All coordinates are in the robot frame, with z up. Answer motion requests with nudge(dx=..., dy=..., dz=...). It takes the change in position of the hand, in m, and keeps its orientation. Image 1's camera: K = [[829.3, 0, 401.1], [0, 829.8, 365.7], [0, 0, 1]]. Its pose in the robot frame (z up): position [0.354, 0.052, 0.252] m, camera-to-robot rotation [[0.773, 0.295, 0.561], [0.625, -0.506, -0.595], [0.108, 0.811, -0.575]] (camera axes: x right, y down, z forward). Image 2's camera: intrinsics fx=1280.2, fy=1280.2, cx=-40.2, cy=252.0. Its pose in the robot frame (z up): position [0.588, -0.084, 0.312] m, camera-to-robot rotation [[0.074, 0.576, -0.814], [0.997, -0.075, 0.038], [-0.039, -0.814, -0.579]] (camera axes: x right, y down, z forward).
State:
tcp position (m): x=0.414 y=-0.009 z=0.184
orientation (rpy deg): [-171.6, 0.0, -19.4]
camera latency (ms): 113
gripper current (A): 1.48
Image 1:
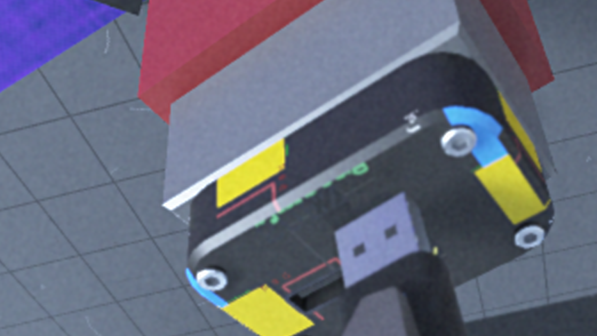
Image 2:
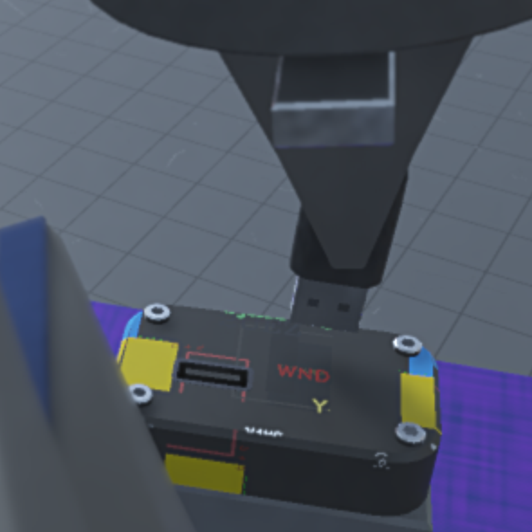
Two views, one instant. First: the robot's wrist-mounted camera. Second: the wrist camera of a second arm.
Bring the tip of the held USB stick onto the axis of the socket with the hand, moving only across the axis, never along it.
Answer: nudge(dx=0.006, dy=-0.021, dz=0.000)

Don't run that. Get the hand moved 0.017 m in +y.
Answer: nudge(dx=0.000, dy=0.017, dz=0.000)
